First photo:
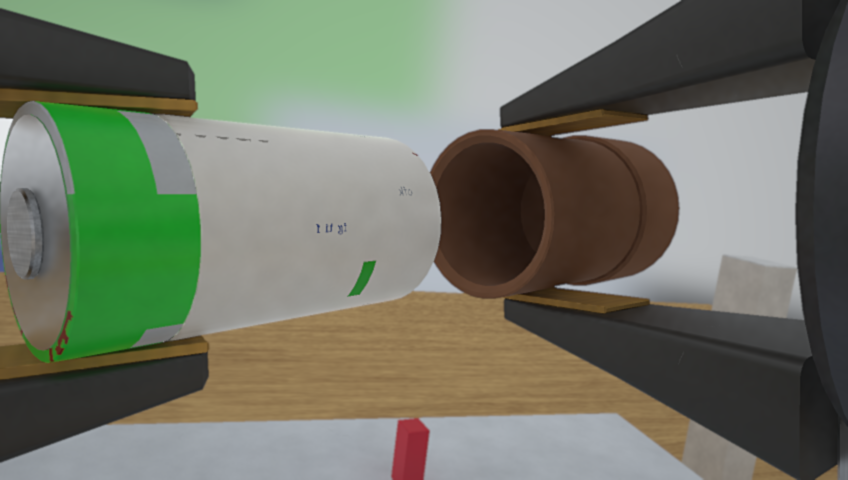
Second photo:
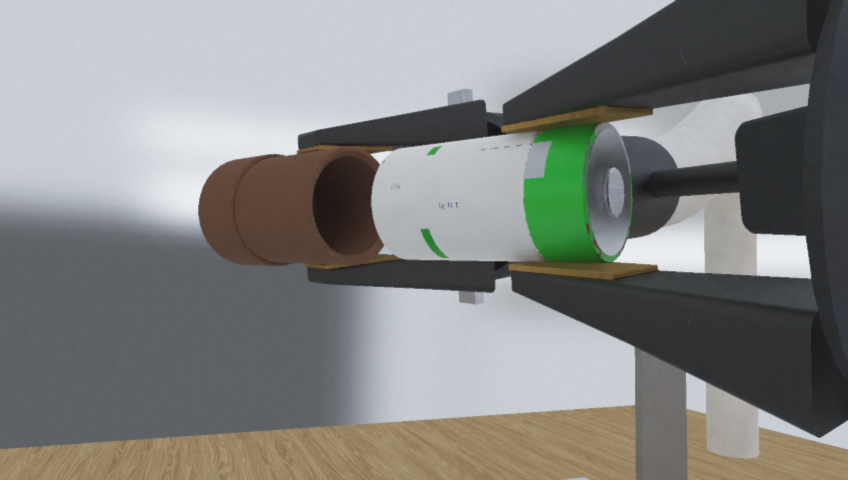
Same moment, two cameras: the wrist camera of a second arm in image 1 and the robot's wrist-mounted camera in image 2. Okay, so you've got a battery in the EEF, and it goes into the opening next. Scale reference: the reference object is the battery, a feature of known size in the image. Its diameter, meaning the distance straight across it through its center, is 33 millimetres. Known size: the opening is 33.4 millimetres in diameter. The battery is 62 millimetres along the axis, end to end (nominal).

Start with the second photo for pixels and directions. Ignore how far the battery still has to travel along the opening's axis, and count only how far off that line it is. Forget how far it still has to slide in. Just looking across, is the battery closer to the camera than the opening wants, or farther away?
closer

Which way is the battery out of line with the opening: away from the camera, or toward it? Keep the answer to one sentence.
It is out of line toward the camera.

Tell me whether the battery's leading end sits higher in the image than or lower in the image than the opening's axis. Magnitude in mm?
0.3 mm lower

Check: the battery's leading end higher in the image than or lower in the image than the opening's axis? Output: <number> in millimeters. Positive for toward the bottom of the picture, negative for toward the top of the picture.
0.3

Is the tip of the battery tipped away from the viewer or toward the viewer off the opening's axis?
Toward

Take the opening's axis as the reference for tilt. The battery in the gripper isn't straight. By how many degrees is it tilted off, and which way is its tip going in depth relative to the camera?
3°, tip toward the camera
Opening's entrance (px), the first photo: [479, 214]
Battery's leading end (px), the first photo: [380, 219]
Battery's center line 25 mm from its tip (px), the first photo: [275, 223]
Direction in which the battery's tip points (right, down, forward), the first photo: [0.67, -0.05, 0.74]
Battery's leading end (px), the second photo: [407, 204]
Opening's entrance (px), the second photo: [354, 206]
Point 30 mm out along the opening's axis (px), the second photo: [424, 202]
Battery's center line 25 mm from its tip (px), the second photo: [479, 200]
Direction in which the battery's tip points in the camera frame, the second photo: [-0.80, 0.01, 0.60]
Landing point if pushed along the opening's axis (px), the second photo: [346, 207]
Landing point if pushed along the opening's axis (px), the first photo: [467, 216]

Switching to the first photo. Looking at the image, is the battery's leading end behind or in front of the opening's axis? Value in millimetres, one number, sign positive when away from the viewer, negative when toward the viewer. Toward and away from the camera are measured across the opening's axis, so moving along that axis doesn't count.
3.9
